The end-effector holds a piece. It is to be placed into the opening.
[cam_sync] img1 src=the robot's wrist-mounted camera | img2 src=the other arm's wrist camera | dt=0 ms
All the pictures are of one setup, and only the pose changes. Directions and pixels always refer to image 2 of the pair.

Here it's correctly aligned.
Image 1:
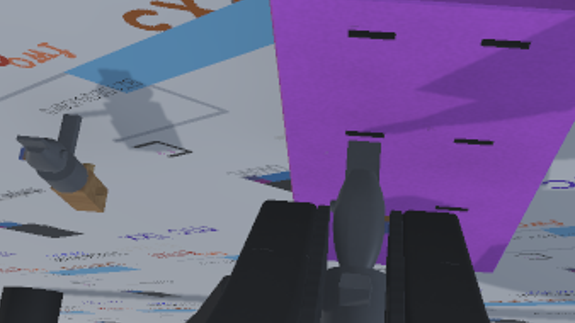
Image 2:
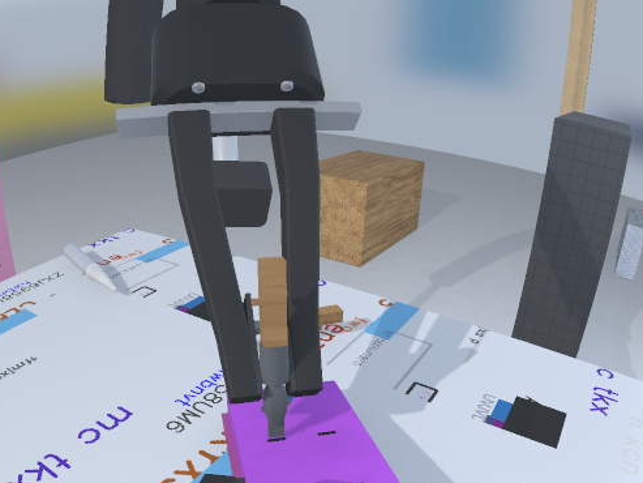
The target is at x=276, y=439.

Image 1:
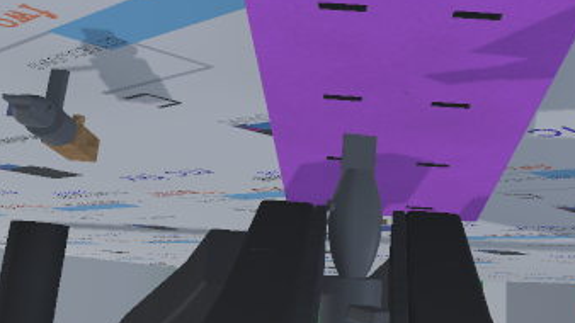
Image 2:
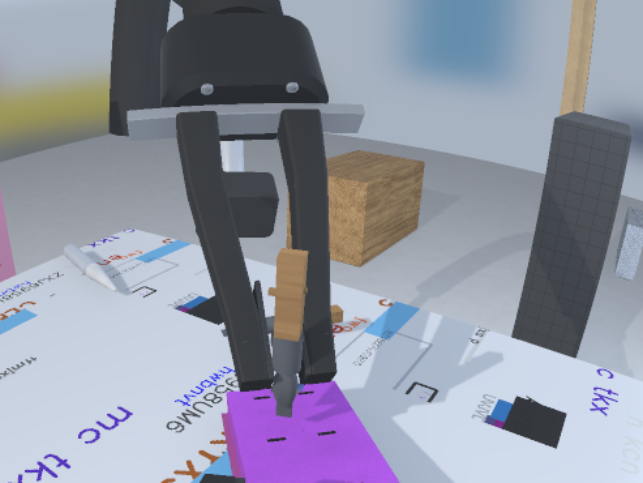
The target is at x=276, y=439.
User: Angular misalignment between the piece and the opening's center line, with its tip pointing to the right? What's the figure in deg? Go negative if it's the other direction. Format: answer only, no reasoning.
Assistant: -3
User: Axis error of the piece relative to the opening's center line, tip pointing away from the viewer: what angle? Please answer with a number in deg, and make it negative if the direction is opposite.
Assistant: 14
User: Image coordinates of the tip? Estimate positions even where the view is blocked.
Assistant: x=283, y=415
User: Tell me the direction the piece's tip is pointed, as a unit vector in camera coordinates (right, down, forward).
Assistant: [-0.07, 0.80, 0.60]

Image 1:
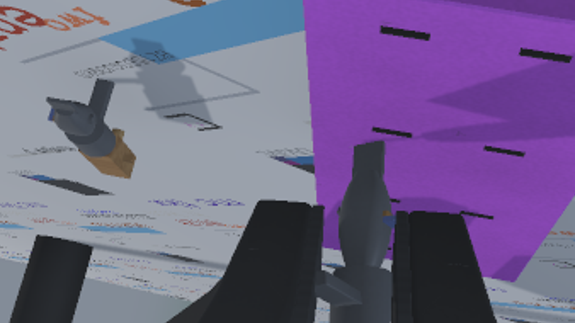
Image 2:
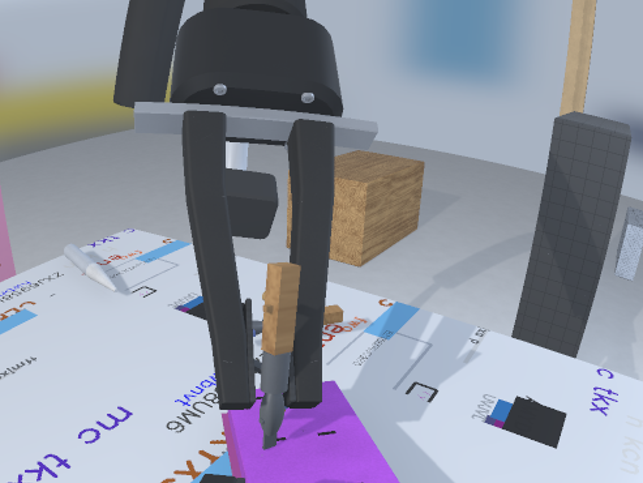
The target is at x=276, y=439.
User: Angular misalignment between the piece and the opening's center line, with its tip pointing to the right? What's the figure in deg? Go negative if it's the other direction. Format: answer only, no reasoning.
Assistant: -6
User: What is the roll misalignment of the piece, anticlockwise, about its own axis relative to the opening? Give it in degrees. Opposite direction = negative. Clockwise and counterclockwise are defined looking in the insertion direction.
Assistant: 31
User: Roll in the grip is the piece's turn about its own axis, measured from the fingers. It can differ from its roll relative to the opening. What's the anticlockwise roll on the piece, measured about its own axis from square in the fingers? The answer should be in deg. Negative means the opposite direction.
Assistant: 31
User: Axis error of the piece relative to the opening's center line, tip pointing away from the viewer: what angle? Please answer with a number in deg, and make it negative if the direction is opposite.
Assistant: -4
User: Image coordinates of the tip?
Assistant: x=269, y=447
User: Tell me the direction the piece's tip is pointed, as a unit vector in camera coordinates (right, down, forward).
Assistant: [-0.10, 0.94, 0.32]

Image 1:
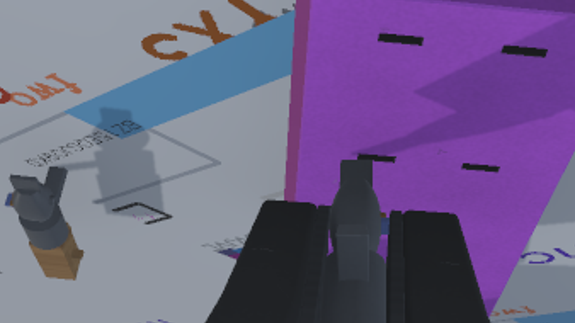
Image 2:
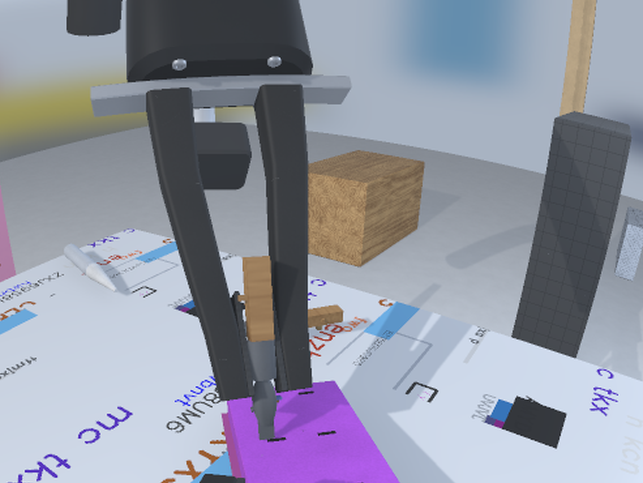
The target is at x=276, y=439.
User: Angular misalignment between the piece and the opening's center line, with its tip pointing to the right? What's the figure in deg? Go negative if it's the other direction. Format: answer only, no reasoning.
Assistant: 2
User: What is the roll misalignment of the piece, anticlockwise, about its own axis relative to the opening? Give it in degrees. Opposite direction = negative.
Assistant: 7
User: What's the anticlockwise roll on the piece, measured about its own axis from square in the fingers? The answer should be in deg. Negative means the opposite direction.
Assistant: 3
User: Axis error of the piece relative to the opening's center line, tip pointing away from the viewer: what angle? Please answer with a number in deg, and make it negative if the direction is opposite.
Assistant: -13
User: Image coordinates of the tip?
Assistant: x=267, y=438
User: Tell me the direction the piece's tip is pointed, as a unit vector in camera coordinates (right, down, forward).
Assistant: [0.04, 0.98, 0.19]

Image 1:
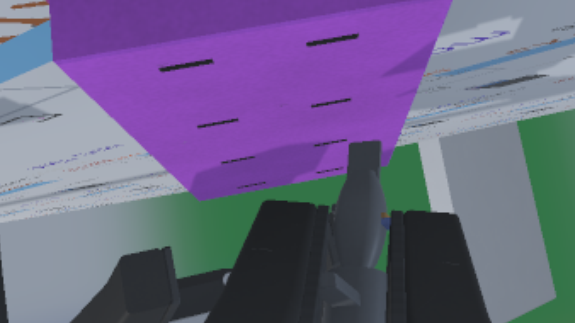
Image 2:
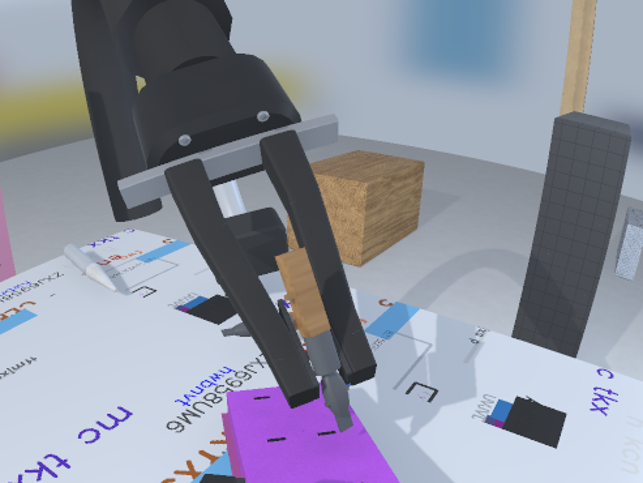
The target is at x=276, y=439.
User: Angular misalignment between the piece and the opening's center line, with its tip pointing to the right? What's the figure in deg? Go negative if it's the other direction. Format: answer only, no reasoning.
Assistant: 18
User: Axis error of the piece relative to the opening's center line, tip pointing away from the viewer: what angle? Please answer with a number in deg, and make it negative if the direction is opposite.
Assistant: -9
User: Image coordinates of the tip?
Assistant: x=346, y=428
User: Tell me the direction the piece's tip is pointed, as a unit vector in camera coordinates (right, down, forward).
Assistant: [0.30, 0.92, 0.23]
